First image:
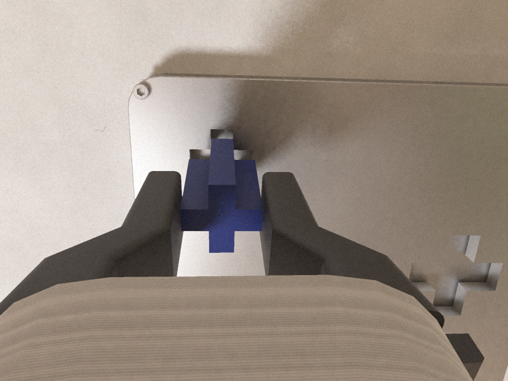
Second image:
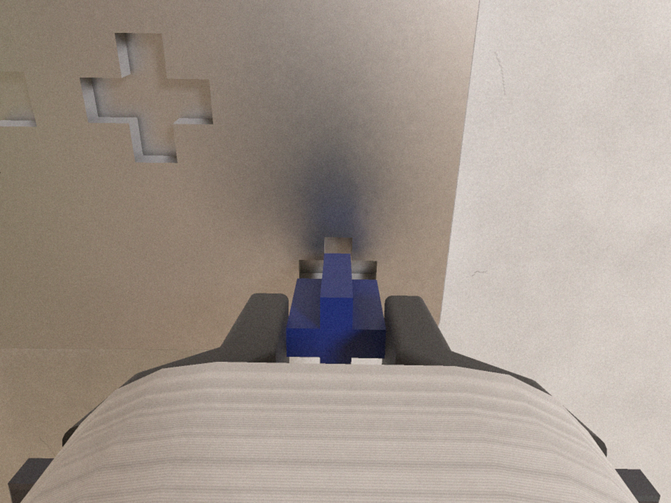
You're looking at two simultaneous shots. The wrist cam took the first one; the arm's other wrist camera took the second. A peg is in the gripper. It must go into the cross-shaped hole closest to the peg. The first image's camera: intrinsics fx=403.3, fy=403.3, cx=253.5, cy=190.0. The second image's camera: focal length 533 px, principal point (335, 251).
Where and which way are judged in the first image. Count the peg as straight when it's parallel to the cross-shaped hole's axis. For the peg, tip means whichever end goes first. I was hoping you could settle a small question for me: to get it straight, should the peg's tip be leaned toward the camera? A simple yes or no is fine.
No
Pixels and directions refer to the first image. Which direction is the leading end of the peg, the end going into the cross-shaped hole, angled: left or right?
left
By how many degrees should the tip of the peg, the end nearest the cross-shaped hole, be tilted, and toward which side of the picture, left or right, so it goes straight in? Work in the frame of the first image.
2° to the right
